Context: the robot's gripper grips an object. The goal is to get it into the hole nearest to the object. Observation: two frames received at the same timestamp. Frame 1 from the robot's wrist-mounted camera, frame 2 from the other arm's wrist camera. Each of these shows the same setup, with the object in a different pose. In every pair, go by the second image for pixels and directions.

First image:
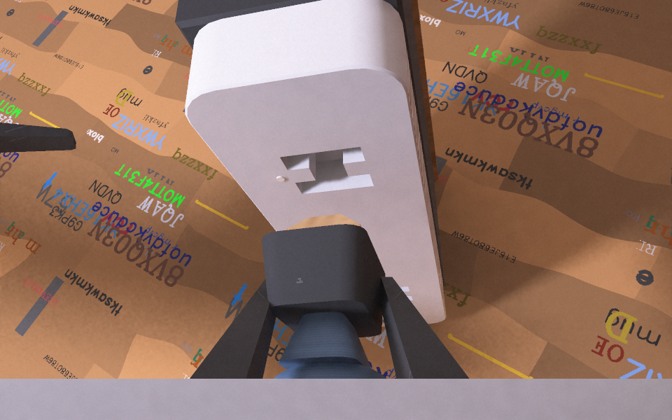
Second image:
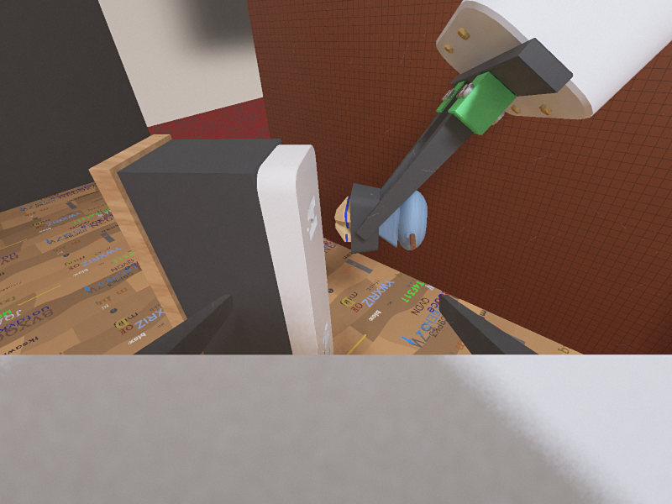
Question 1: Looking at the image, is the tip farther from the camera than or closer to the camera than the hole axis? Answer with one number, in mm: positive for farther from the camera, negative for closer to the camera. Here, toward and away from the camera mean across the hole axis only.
0
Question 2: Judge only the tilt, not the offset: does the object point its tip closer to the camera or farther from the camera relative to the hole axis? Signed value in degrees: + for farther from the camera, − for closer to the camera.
-1
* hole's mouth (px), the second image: (312, 217)
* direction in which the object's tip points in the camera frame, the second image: [-0.99, -0.04, 0.14]
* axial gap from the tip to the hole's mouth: 13 mm

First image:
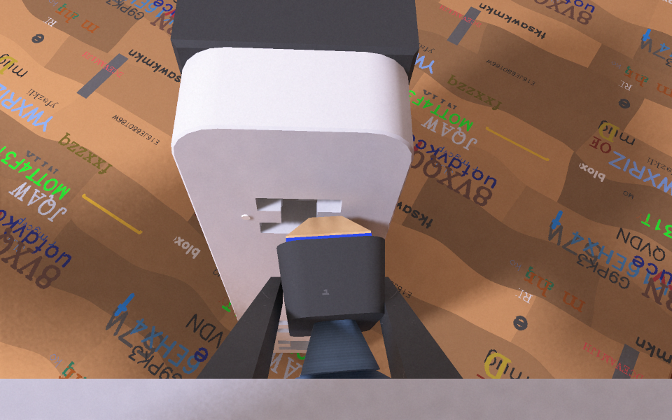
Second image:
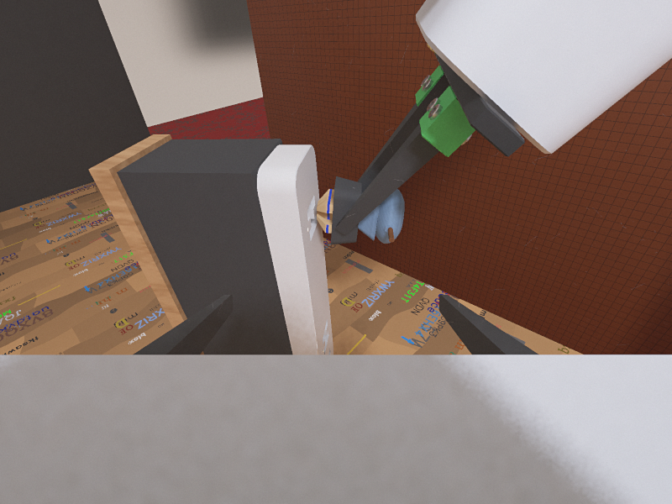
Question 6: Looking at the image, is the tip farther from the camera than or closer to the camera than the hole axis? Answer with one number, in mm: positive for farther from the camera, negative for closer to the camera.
4
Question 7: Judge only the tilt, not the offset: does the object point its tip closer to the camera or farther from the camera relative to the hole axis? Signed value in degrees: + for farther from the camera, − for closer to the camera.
-7
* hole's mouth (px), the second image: (312, 217)
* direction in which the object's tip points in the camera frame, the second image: [-1.00, -0.08, 0.01]
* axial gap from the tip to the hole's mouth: 2 mm

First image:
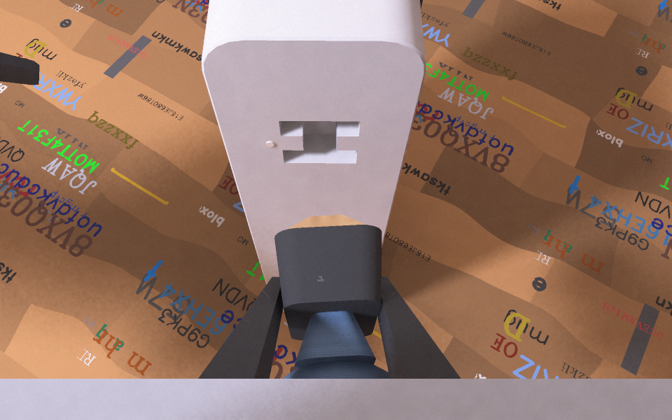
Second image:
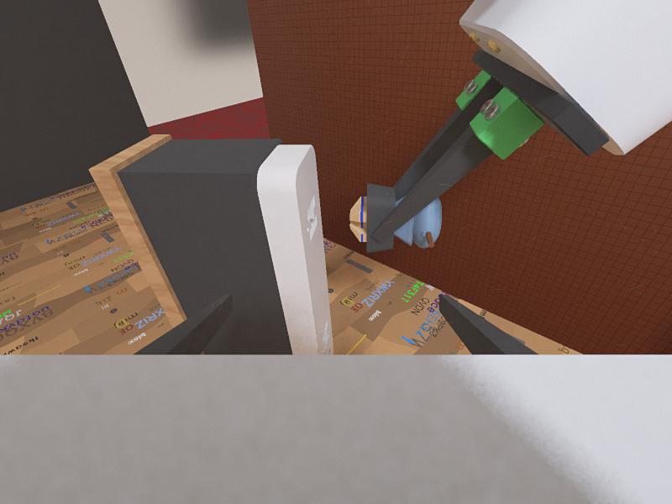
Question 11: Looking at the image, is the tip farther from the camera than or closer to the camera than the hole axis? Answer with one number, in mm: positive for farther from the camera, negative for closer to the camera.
2
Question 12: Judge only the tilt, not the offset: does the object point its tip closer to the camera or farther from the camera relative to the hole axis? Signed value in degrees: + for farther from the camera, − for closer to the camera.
-3
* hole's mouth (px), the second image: (312, 217)
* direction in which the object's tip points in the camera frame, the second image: [-0.99, -0.01, 0.10]
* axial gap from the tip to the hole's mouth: 21 mm
